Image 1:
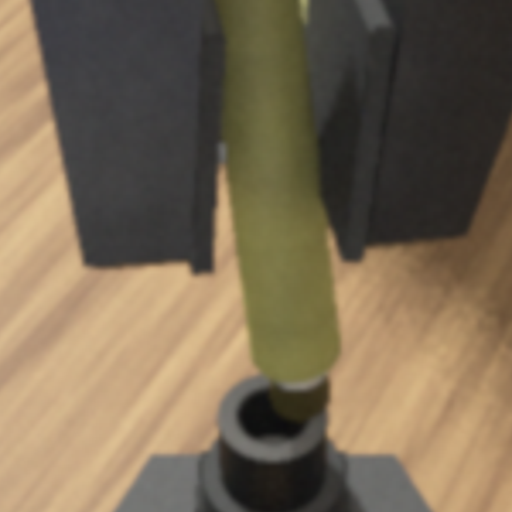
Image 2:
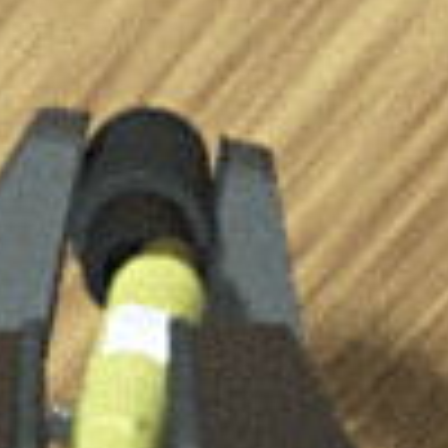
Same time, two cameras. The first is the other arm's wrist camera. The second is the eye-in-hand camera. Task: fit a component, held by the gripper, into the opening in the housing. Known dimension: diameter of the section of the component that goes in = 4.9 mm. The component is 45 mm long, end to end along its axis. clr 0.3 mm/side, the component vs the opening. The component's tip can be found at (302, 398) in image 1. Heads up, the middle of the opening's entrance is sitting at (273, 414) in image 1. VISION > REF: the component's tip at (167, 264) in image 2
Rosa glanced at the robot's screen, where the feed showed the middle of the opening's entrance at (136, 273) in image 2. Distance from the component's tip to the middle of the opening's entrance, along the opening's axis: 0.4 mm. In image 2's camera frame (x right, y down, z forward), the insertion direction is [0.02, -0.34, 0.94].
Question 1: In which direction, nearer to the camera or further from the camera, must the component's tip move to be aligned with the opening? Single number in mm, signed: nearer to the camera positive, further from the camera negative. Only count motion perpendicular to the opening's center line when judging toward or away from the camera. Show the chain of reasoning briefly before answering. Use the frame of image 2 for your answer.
Image 2: leading end at (167, 264), opening at (136, 273)
Image 1: leading end at (302, 398), opening at (273, 414)
Let g be the gap along the axis, d the offset away from image 2's camera, and s the offset to the right in image 2
s ≈ 2.5 mm
In image 2 it looks -0.9 mm out along the axis: 0.42 g + 0.91 d - 0.02 s = -0.9
In image 1 it looks 1.3 mm out along the axis: 0.64 g - 0.77 d + 0.08 s = 1.3
Solving: g = 0.4 mm, d = -1.1 mm
Answer: -1.1

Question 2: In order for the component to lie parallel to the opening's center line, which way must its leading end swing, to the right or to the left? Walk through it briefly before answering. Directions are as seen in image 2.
Leading end at (167, 264)
20 mm back along its center line: (133, 380)
If it were straight, that would be at (160, 380)
The difference has a component of 27.1 px to the left
At about 13.83 px/mm, that's 27.1 / 13.83 = 2.0 mm
Its tail end leans asin(2.0 / 20) = 6° that way, so its leading end points to the right
Answer: Left
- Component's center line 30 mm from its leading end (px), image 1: (265, 112)
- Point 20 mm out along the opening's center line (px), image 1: (273, 232)
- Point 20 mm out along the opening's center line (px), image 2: (125, 389)
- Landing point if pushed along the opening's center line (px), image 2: (168, 263)
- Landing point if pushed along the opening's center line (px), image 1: (302, 401)
